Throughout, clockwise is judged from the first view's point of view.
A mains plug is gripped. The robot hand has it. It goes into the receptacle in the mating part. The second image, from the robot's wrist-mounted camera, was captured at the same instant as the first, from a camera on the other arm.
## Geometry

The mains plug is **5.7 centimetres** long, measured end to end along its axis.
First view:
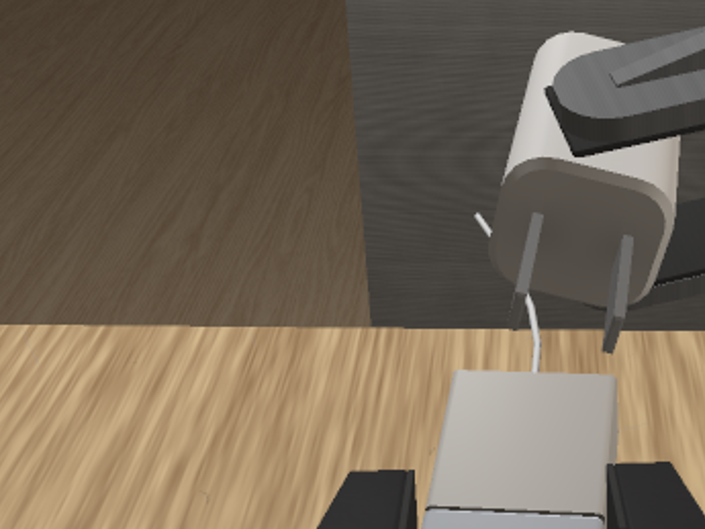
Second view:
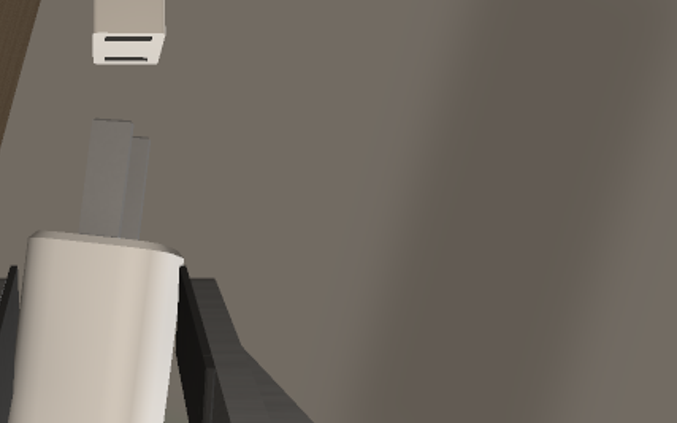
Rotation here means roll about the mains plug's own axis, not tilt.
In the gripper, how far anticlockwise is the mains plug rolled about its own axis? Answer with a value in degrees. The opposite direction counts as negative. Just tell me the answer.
-15

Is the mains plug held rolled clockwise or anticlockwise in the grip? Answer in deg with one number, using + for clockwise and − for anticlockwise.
15

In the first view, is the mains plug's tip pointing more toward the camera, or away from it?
toward
